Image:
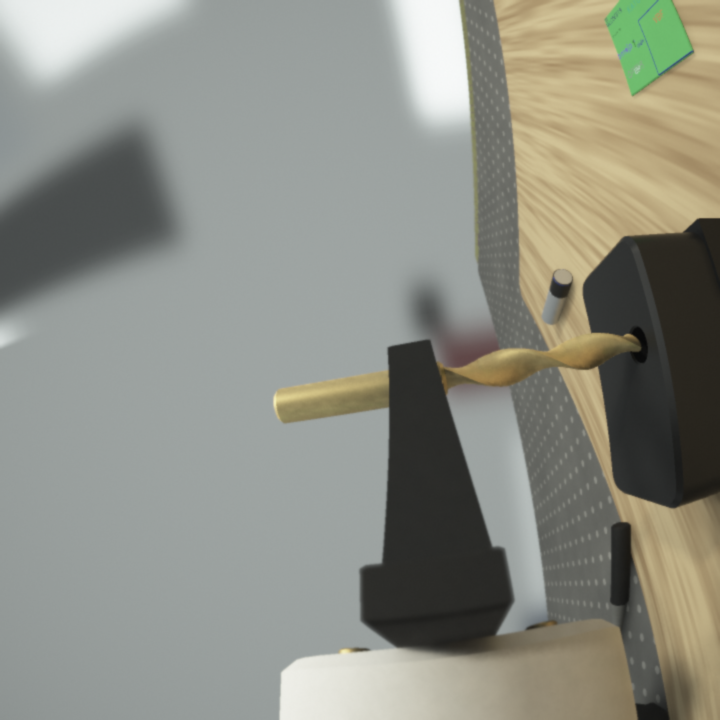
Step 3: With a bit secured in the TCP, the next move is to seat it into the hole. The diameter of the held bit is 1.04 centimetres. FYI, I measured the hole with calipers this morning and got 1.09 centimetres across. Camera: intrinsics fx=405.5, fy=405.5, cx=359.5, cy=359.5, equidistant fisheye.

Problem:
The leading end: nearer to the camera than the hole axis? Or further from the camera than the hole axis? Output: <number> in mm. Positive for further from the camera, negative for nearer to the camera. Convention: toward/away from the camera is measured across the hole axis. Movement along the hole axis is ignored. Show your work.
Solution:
Leading end at (632, 342), hole at (637, 345)
Gap along the axis ≈ 1.2 mm
Pushed straight in, it lands at (635, 342)
Its miss has a component of 1.7 px further from the camera
Scale that way ≈ 1.54 px/mm
Offset = 1.7 / 1.54 = 1.1 mm
Answer: 1.1
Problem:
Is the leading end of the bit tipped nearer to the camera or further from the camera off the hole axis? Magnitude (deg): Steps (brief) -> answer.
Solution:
If it were straight, the bit would be seen about 61° from end-on
It's seen about 60° from end-on
Its back end leans 61 - 60 = 1° nearer to the camera, so its leading end points further from the camera
Answer: 1° further
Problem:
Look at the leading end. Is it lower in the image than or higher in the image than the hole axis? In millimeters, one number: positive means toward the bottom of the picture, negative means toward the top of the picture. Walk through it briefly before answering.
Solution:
Leading end at (632, 342), hole at (637, 345)
Gap along the axis ≈ 1.2 mm
Pushed straight in, it lands at (635, 342)
Its miss has a component of 3.7 px toward the top of the picture
Scale that way ≈ 3.35 px/mm
Offset = 3.7 / 3.35 = 1.1 mm
Answer: -1.1
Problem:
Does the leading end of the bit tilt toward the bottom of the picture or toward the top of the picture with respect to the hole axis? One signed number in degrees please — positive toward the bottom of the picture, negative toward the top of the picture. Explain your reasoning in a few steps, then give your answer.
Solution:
Leading end at (632, 342)
50 mm back along its center line: (478, 372)
If it were straight, that would be at (476, 367)
The difference has a component of 5.8 px toward the bottom of the picture
At about 3.58 px/mm, that's 5.8 / 3.58 = 1.6 mm
Its back end leans asin(1.6 / 50) = 2° that way, so its leading end points toward the top of the picture
Answer: -2
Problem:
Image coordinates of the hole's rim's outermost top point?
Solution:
(635, 327)
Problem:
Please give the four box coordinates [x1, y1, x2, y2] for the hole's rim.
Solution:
[629, 327, 646, 363]
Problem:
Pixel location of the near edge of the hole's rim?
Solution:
(646, 344)
